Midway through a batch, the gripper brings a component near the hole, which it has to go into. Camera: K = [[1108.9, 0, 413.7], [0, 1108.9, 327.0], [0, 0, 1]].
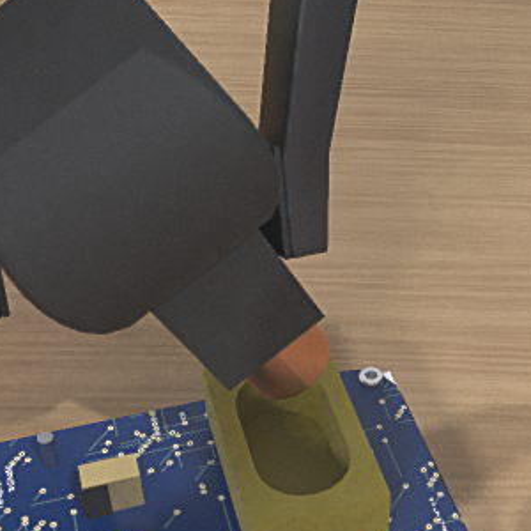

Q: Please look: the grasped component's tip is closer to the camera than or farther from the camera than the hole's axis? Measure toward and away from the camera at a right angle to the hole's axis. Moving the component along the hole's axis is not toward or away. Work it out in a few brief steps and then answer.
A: Leading end at [278, 342], hole at [291, 428]
Gap along the axis ≈ 15.4 mm
Pushed straight in, it lands at [280, 400]
Its miss has a component of 29.2 px farther from the camera
Scale that way ≈ 3.75 px/mm
Offset = 29.2 / 3.75 = 7.8 mm
Final answer: Farther
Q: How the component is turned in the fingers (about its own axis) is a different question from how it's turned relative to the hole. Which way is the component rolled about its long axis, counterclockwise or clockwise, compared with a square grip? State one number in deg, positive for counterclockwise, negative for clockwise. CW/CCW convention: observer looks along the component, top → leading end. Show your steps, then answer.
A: Across its leading end, its midline runs from [245, 368] to [310, 317]
Square in the fingers, that would run from [246, 368] to [310, 316]
So it's rolled about 2° clockwise
Final answer: -2
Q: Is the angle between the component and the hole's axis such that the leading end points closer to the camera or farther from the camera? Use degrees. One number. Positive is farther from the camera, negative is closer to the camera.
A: +4
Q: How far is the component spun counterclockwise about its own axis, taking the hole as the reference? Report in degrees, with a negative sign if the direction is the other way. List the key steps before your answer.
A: Across its leading end, its midline runs from [245, 368] to [310, 317]
Matched to the hole, that would run from [244, 364] to [312, 320]
So it's rolled about 9° counterclockwise
Final answer: +9
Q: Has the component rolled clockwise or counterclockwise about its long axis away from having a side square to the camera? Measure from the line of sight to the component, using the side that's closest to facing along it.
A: Clockwise
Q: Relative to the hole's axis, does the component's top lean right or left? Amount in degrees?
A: 29° left
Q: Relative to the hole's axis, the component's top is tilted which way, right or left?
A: Left
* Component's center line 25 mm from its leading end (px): [204, 258]
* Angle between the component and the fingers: 35°
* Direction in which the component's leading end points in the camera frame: [0.42, 0.59, 0.69]
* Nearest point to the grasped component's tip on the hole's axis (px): [290, 371]
